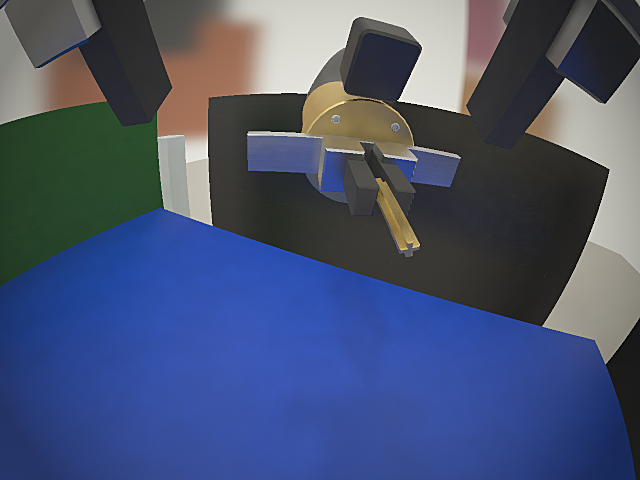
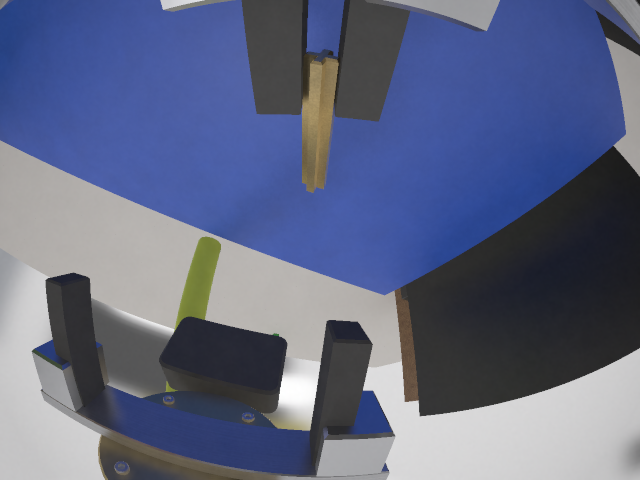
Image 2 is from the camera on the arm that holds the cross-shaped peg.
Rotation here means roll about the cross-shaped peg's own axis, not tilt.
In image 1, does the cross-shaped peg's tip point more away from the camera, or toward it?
toward
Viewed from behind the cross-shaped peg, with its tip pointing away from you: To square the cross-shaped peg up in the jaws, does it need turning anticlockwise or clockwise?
anticlockwise
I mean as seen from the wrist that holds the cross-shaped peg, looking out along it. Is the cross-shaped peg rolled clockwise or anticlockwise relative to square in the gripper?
clockwise
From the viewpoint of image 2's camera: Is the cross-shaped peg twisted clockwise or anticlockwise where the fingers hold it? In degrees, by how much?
clockwise, 17°
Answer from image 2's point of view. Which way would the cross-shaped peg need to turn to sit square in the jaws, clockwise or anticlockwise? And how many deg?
anticlockwise, 17°
